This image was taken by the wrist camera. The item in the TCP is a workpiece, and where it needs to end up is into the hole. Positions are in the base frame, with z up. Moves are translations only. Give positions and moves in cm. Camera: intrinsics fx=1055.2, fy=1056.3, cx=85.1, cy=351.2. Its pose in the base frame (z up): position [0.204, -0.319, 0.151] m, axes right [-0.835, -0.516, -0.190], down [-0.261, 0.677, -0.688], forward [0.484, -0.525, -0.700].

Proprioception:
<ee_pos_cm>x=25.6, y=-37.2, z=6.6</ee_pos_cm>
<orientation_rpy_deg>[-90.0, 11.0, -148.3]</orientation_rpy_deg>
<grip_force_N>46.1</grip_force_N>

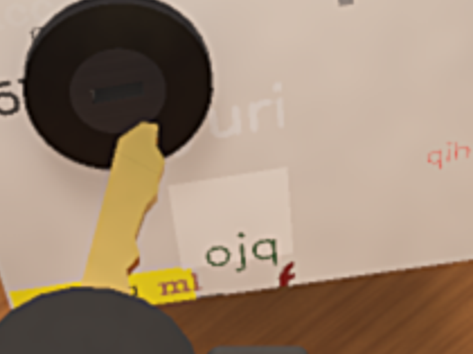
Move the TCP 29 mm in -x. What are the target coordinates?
x=22.7, y=-37.2, z=6.6
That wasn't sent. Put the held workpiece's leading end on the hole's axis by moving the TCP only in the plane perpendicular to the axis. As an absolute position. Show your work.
Now at x=25.6, y=-37.2, z=6.6
Move by x=0.3, y=0.2, z=0.0
x: 25.6 + 0.3 = 25.9
y: -37.2 + 0.2 = -37.0
z: 6.6 + 0.0 = 6.6
Answer: x=25.9, y=-37.0, z=6.6
